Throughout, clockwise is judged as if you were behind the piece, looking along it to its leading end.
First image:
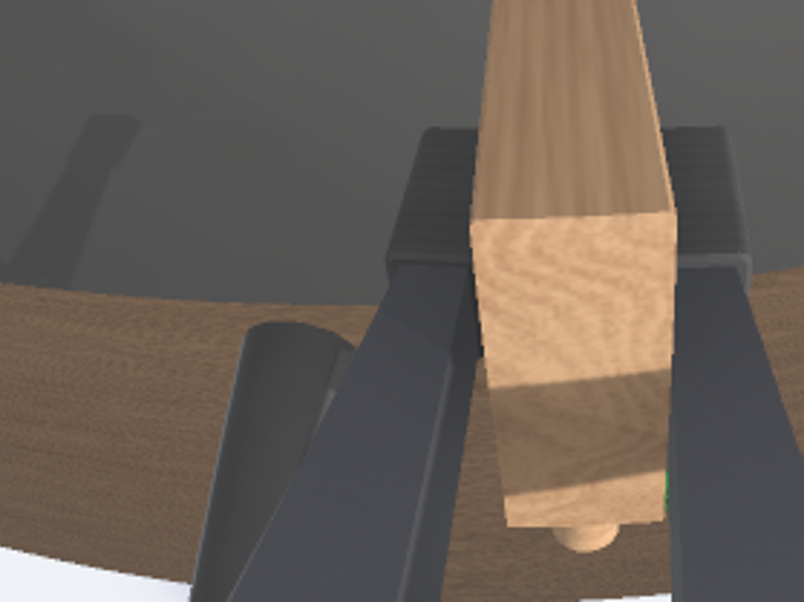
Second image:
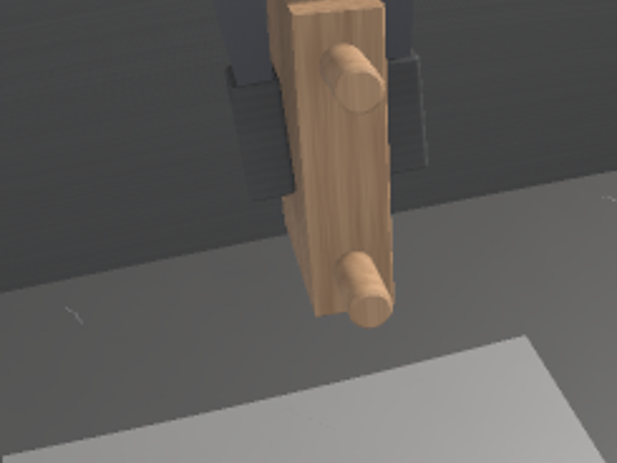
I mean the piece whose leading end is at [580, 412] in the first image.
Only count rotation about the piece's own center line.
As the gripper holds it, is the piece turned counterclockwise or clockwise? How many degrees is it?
4° counterclockwise

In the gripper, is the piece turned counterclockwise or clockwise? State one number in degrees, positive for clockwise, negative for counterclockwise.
-4
